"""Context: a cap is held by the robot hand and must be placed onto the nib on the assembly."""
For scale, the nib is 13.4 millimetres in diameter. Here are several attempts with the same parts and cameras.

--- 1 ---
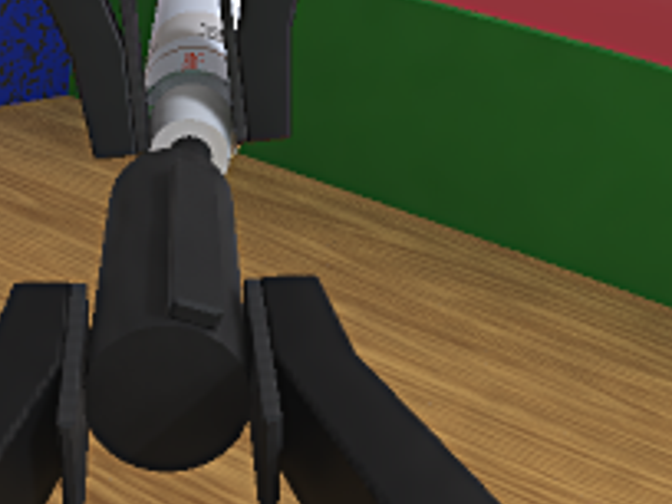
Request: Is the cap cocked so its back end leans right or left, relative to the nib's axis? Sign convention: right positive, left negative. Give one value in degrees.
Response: +2
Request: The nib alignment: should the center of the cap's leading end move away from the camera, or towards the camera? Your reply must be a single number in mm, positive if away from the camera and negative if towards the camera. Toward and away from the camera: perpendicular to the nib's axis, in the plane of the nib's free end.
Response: -1
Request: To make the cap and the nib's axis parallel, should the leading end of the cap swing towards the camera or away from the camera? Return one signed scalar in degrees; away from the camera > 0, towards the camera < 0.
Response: -3
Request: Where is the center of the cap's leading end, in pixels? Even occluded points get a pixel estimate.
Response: [171, 206]
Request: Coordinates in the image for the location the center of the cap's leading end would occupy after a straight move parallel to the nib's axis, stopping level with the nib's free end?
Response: [173, 185]

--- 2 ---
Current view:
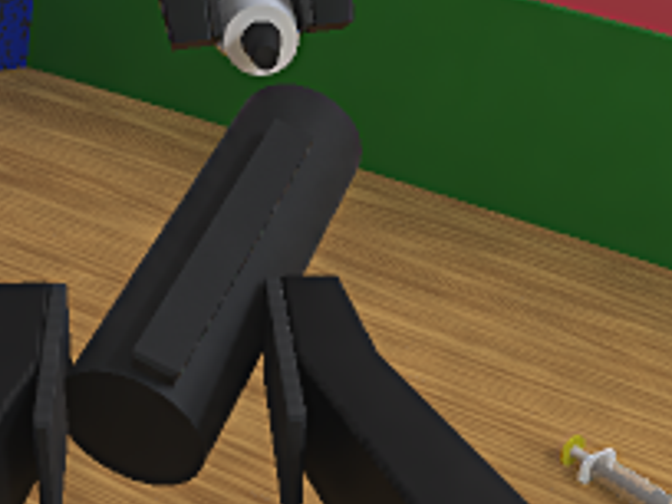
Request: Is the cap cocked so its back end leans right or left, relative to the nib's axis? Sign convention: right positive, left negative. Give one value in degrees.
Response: -28
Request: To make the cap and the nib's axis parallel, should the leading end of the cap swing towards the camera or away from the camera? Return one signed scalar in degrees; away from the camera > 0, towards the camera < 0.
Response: +9
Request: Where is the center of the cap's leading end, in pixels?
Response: [300, 137]
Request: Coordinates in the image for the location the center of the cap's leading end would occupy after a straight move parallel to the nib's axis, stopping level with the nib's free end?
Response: [277, 57]

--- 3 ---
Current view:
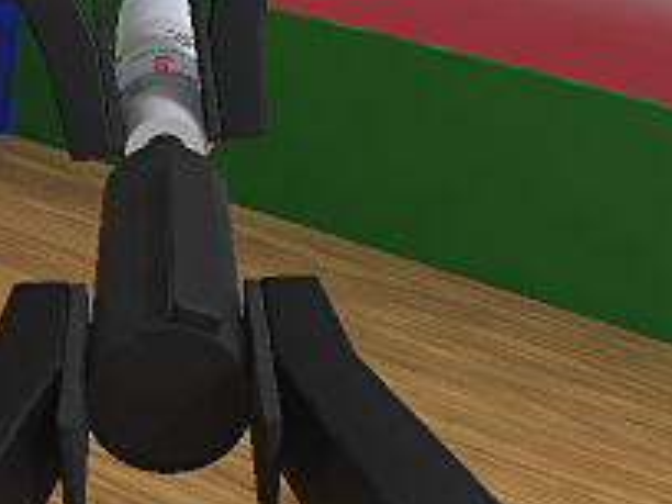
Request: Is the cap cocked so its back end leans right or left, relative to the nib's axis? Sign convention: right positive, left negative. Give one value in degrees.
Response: 0
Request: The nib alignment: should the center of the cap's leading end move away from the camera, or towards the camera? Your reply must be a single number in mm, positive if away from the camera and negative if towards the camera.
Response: 0
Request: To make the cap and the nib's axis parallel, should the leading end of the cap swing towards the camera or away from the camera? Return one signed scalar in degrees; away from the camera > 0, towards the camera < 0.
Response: 0
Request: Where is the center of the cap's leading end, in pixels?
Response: [164, 201]
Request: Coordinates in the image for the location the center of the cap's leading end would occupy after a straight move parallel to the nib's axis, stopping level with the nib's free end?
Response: [164, 176]

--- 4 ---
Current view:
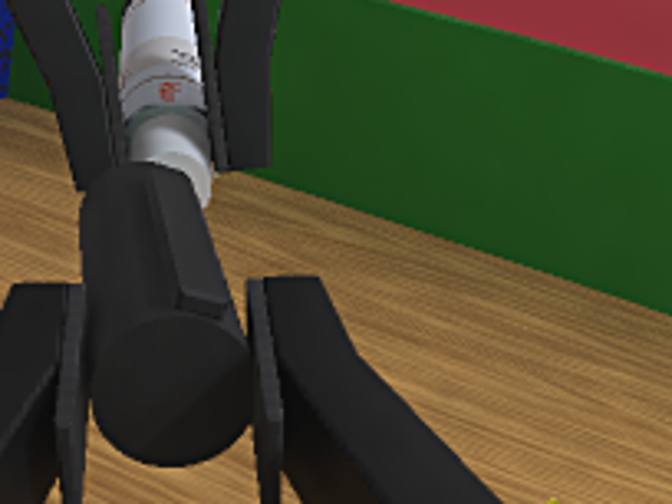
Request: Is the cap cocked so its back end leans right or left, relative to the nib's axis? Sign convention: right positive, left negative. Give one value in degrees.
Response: +4
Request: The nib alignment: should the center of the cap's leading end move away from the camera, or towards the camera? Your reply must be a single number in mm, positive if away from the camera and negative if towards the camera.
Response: +2
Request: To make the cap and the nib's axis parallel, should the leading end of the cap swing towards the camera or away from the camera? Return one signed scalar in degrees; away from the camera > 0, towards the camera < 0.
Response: -6
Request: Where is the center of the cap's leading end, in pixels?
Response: [140, 219]
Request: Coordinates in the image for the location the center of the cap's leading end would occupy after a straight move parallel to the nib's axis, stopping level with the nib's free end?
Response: [140, 200]

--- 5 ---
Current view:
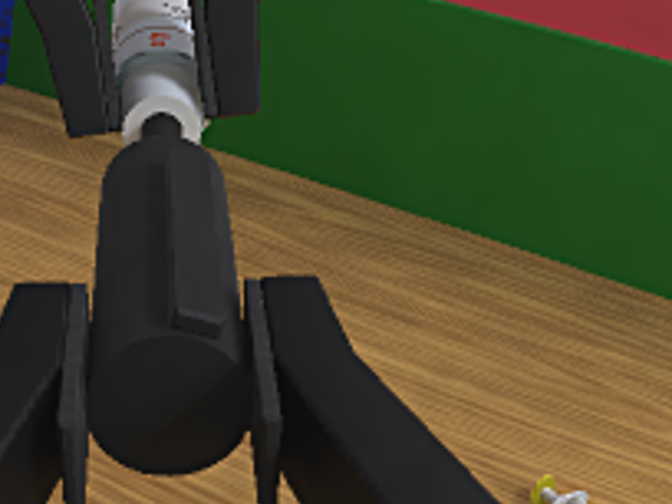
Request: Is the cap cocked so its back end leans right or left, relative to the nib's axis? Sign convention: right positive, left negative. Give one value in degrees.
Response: 0
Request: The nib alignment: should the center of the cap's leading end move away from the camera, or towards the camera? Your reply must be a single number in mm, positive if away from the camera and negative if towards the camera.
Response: 0
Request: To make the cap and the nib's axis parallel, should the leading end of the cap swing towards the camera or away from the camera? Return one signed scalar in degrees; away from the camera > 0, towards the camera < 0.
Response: 0
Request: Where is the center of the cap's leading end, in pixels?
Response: [163, 192]
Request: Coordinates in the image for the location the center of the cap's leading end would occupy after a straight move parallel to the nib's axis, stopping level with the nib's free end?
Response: [162, 156]

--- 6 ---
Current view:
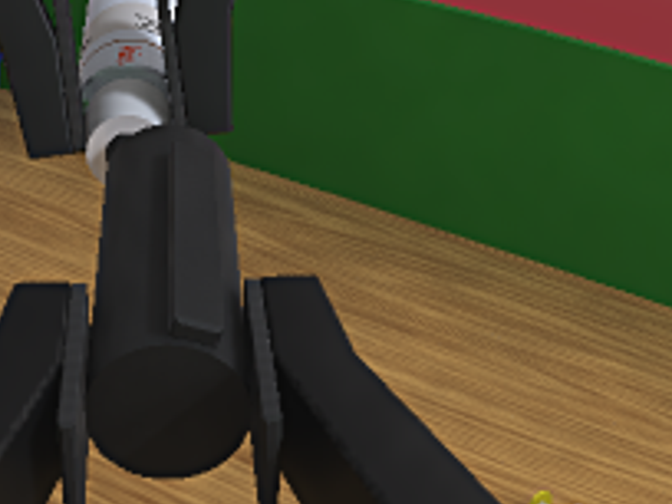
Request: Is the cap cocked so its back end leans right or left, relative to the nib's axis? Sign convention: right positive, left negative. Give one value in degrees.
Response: -1
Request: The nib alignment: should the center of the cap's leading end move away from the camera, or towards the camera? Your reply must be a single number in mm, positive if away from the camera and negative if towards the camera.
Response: 0
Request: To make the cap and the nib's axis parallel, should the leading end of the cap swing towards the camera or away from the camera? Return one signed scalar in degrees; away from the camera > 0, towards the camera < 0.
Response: +3
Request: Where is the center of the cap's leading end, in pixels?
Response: [168, 180]
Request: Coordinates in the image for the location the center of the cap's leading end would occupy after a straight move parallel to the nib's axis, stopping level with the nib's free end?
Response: [168, 178]
